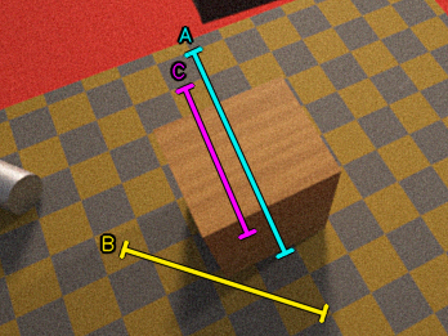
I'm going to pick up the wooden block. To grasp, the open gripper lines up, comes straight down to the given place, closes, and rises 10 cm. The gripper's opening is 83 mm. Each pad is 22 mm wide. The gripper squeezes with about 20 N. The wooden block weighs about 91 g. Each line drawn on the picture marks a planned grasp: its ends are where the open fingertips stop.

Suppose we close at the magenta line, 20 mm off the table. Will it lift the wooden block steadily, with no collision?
No.
